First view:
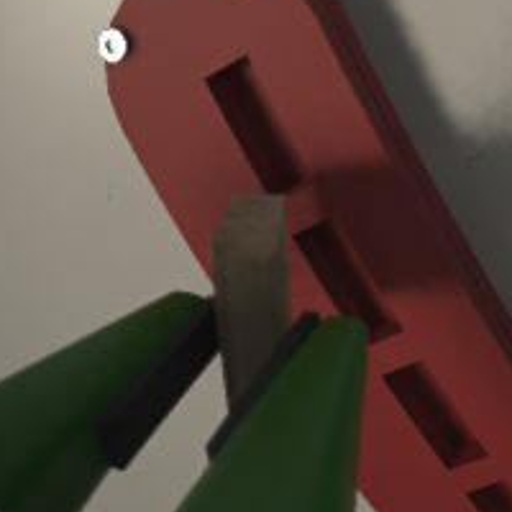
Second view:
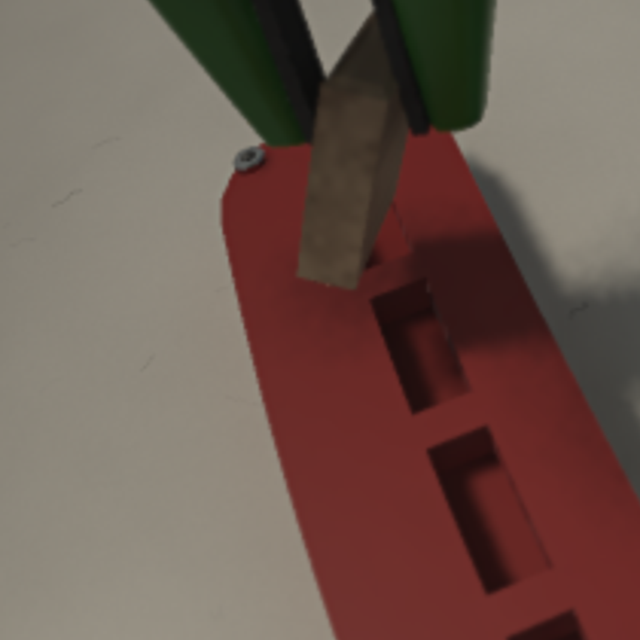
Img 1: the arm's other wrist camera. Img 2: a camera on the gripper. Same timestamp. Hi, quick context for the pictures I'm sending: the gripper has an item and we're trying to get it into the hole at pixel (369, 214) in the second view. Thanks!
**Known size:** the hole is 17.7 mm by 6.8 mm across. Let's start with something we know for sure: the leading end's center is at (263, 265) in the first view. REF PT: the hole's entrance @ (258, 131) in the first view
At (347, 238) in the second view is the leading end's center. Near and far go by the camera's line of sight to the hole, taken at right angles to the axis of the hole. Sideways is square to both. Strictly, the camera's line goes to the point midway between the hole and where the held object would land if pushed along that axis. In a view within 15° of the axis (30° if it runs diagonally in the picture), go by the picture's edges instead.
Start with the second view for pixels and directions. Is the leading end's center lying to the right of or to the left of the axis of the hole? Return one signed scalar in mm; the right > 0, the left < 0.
-3

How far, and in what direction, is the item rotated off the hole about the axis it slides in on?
29 degrees clockwise

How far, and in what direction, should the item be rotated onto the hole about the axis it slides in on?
29 degrees counterclockwise

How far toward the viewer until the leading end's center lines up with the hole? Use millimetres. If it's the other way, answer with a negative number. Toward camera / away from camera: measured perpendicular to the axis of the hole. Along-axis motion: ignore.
-13

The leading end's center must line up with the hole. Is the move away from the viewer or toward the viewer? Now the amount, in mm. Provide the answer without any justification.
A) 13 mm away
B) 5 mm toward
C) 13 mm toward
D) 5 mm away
A

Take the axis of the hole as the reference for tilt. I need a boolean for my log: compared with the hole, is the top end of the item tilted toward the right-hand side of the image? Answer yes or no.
yes

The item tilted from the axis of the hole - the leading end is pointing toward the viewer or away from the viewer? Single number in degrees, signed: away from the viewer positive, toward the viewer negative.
-1
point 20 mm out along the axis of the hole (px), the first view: (190, 190)
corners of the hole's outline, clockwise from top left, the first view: (203, 78), (246, 54), (315, 183), (272, 204)
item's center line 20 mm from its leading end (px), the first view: (252, 326)
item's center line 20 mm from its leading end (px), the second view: (375, 75)
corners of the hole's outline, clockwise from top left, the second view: (328, 181), (379, 163), (414, 251), (359, 272)
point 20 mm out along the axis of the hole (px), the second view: (335, 83)
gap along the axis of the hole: 9 mm
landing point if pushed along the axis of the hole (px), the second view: (366, 296)
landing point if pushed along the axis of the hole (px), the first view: (288, 233)
